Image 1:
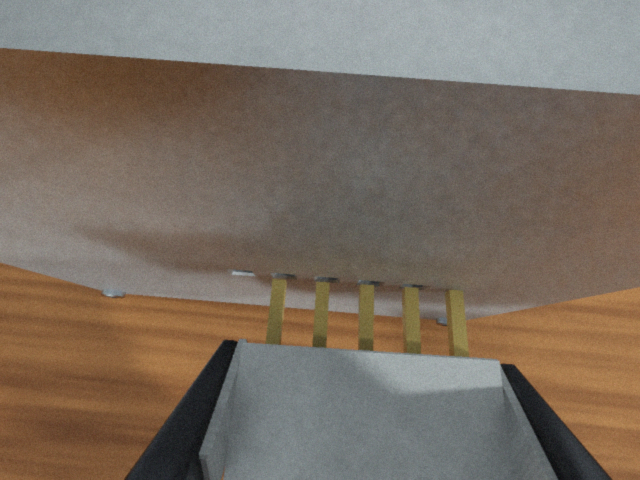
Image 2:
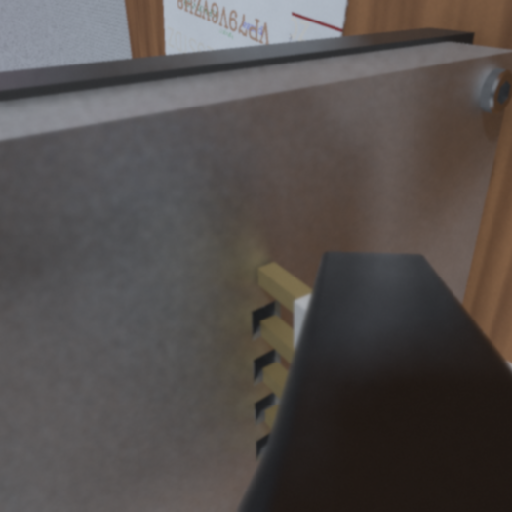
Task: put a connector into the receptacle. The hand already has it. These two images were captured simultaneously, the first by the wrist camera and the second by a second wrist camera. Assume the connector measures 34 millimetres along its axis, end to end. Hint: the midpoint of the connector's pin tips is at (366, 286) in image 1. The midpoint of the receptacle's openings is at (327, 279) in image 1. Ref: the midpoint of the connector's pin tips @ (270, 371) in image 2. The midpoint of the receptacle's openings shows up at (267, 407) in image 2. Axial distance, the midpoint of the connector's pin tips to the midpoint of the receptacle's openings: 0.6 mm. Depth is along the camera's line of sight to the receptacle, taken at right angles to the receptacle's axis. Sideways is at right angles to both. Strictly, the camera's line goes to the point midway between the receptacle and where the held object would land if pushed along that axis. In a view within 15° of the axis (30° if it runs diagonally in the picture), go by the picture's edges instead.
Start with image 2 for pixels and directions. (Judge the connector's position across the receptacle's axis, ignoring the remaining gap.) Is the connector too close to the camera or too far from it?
Too close
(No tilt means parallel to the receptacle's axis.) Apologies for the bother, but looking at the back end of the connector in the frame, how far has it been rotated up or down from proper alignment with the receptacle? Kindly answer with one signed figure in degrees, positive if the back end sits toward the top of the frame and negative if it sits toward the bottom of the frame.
-3.2°
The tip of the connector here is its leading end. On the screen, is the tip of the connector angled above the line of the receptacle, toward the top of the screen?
Yes
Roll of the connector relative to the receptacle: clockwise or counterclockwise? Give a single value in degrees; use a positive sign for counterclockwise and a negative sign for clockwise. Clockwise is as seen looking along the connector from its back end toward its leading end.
0.8
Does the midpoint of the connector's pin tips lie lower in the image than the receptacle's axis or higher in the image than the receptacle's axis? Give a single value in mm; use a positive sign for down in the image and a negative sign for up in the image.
-3.9
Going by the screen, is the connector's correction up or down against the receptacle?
The correction is down on the screen.
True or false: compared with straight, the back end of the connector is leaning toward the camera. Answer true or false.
true
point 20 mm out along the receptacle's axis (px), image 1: (318, 396)
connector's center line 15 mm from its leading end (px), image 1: (365, 373)
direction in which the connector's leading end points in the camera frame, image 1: [0.06, -0.93, 0.36]
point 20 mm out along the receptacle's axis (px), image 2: (369, 506)
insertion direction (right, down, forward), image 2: [-0.64, -0.38, 0.67]
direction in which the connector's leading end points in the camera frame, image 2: [-0.58, -0.39, 0.72]
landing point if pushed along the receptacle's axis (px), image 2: (267, 369)
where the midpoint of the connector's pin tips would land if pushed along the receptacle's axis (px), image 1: (366, 283)
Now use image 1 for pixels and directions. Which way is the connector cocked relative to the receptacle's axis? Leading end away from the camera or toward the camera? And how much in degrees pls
4.3° away
